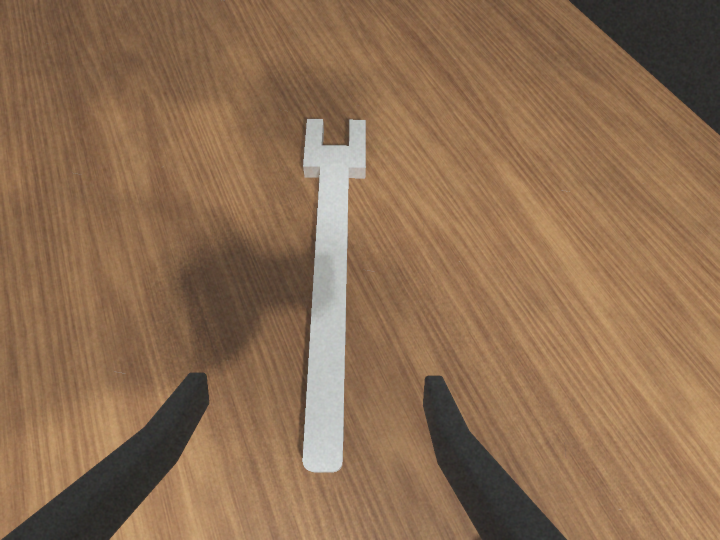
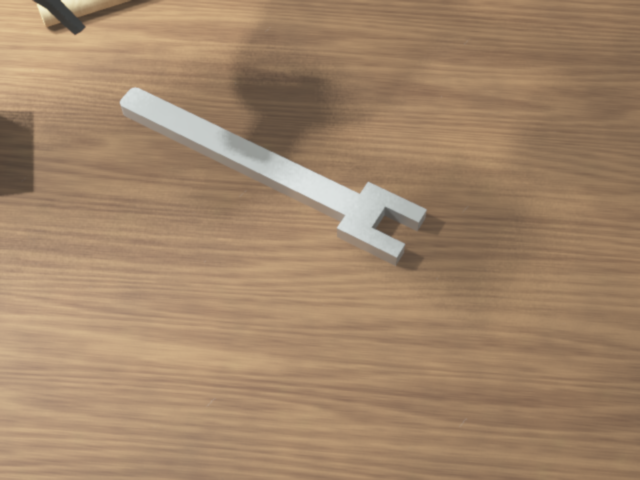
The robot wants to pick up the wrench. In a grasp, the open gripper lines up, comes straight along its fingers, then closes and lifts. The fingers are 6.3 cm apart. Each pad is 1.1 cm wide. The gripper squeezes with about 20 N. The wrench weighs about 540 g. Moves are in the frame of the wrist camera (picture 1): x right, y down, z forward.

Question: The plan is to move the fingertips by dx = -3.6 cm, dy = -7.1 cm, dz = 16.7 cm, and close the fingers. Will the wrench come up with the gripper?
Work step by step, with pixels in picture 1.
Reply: Open fingertips: (241, 216) and (334, 218)
Their height above the table: 0.8 cm
Way in: a finger hits the wrench at (340, 229).
Answer: No.
